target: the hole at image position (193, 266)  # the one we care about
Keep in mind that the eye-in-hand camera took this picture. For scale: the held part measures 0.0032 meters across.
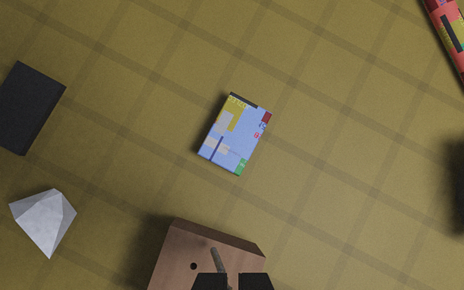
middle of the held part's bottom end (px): [213, 250]
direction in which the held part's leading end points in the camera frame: [-0.19, -0.08, 0.98]
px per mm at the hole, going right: 2.1
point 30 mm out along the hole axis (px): [190, 285]
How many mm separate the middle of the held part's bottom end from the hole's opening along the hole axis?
Can't tell exactly when looking along the axis: about 1 to 20 mm. A look from the side would help.
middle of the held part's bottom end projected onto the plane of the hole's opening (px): [213, 246]
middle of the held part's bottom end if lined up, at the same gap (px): [192, 270]
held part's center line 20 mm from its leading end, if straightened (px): [214, 260]
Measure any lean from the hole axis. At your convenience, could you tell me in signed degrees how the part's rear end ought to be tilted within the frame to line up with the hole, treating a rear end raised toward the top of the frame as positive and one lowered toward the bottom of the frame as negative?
+10°
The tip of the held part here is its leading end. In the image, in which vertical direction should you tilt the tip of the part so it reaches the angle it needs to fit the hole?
Down
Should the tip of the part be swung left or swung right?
It should be swung right.
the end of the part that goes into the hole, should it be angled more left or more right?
right
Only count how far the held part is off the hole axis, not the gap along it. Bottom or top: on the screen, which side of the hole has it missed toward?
top
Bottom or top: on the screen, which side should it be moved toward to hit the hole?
bottom
